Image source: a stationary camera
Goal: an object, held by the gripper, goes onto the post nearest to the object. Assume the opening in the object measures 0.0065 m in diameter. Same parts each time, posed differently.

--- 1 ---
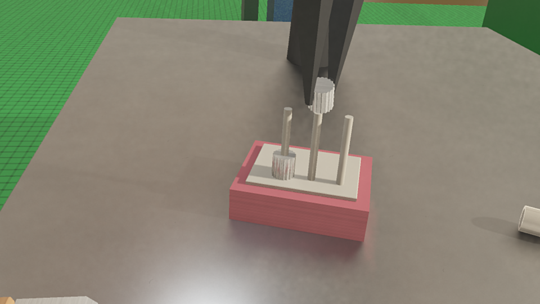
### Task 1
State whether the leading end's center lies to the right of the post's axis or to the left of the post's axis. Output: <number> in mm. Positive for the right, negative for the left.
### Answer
0.9
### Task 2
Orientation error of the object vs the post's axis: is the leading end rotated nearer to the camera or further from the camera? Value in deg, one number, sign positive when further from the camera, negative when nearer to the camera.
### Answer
19
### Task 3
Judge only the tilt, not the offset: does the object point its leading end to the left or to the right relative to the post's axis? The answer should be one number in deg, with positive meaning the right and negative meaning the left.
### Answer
3
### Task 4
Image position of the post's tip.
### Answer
(318, 112)
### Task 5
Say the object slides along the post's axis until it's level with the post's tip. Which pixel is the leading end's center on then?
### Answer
(319, 115)

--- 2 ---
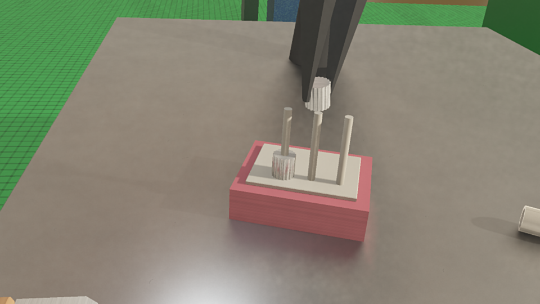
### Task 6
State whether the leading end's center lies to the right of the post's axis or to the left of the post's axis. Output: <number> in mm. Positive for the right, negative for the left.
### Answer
-1.2
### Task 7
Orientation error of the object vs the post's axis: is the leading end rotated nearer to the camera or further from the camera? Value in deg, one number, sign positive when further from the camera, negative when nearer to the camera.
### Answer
8
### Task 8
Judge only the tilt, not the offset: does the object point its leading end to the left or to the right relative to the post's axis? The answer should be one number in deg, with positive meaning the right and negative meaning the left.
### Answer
5
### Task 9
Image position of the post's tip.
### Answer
(318, 112)
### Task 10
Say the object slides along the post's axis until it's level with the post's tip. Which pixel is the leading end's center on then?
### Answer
(316, 112)

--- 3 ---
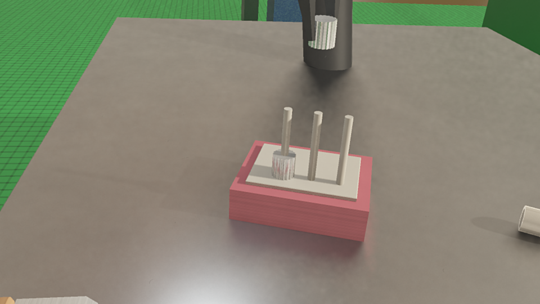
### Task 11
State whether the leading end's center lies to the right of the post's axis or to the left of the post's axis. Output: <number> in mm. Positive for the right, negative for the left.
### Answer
-3.1
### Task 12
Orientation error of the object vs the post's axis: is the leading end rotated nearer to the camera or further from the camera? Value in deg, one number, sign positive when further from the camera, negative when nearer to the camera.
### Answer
2
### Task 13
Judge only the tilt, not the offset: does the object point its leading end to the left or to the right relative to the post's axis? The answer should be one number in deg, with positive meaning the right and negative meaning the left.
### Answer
1
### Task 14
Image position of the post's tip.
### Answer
(318, 112)
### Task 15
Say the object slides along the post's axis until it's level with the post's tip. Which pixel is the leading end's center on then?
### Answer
(314, 111)

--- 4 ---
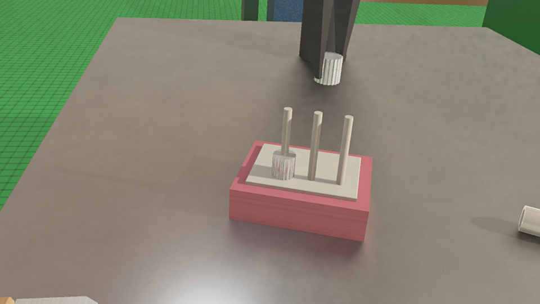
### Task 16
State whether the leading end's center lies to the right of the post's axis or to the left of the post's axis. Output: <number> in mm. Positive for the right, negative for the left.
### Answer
3.6
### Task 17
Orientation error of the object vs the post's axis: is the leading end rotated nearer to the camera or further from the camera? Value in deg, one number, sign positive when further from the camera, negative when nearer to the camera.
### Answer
1
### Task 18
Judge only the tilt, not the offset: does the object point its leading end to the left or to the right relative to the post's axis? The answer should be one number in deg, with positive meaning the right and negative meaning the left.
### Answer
-1
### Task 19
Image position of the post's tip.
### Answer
(318, 112)
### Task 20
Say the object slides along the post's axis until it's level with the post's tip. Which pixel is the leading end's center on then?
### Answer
(323, 111)

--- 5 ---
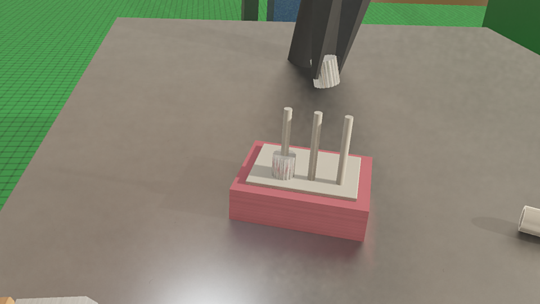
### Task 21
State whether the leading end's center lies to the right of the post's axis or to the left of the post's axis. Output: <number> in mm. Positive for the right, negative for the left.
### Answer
3.9
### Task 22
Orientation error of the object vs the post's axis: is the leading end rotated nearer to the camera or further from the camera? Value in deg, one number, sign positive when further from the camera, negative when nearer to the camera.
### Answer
-2
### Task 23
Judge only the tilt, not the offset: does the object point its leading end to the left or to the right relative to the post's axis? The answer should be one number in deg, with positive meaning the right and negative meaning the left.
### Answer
14
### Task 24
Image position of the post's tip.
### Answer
(318, 112)
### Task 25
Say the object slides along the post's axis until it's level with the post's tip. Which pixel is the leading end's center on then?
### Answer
(323, 114)

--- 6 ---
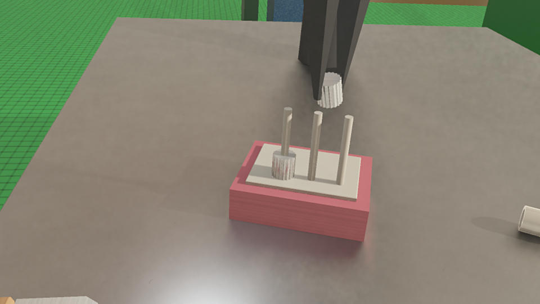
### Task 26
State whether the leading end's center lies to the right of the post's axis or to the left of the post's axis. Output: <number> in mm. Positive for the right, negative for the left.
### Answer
7.5
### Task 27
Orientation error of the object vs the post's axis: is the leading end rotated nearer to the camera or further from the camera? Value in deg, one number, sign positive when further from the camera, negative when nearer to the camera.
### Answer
14
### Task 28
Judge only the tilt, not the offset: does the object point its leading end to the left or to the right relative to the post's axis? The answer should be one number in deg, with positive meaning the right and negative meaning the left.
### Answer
10
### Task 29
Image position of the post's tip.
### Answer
(318, 112)
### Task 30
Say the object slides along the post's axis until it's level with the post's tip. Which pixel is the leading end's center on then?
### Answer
(328, 114)

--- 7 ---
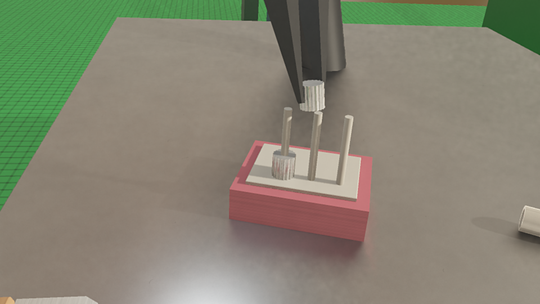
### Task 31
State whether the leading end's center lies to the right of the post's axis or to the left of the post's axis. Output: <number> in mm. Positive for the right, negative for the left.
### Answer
-4.9
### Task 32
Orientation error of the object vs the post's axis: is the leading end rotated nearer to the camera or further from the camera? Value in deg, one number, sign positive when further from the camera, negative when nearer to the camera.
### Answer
-5
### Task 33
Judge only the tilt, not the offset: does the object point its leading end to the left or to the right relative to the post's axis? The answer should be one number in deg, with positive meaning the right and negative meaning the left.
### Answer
8
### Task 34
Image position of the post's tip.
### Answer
(318, 112)
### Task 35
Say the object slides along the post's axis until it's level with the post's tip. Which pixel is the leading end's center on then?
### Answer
(311, 112)

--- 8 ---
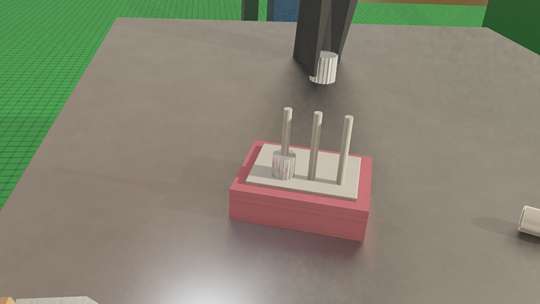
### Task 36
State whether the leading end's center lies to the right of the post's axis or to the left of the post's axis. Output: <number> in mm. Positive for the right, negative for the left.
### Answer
0.0
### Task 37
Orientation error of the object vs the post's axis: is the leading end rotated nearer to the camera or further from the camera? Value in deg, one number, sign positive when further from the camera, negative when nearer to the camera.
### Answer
0
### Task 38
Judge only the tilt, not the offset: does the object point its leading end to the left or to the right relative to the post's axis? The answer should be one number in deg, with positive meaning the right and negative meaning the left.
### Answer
0
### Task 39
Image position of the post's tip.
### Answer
(318, 112)
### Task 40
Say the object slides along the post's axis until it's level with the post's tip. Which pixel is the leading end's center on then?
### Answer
(318, 112)
